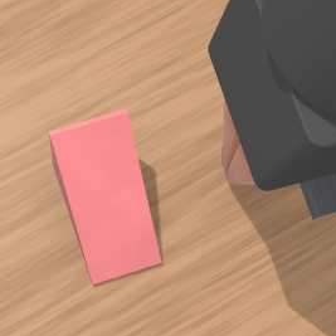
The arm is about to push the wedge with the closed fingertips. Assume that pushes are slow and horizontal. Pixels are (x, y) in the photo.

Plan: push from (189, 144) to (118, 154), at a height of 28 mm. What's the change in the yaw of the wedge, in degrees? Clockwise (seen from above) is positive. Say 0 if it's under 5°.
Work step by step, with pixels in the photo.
In the photo, it goes mostly left.
The center of mass is at (101, 187). Projected to the push's height, it's at (102, 179).
The push's line passes above the center of mass.
Pushing left, above the center of mass, turns it counterclockwise.
Answer: -12
